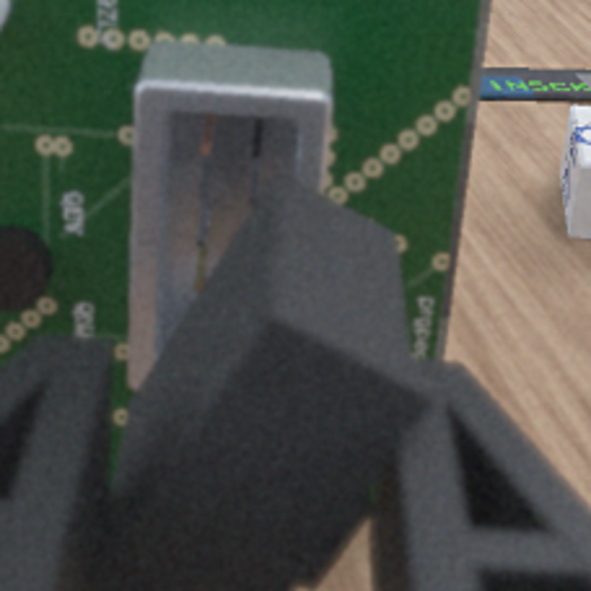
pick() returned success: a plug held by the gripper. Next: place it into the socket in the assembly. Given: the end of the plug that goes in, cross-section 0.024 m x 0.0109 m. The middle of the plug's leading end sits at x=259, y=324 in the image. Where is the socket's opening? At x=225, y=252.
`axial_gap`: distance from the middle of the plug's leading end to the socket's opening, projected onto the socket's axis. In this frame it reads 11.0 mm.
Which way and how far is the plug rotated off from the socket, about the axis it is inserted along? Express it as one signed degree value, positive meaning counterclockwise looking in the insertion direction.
-26.4°

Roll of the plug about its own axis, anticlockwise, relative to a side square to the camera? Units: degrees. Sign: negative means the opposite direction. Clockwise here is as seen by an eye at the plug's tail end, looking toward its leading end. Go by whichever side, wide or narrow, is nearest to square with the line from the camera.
-26.9

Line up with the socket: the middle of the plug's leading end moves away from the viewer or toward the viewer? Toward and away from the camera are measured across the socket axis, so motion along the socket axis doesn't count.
Toward

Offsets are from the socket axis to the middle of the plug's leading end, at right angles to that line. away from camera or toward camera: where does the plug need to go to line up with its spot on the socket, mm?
toward camera, 0.8 mm

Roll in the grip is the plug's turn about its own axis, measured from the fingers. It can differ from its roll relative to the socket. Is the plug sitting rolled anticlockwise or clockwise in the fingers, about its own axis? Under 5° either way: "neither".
Clockwise

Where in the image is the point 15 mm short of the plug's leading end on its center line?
x=253, y=426

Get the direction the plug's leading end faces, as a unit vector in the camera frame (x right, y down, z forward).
[-0.01, -0.45, 0.89]

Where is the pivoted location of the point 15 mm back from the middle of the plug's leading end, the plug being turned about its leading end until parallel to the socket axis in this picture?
x=253, y=426

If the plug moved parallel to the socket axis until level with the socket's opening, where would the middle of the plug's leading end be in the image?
x=262, y=264
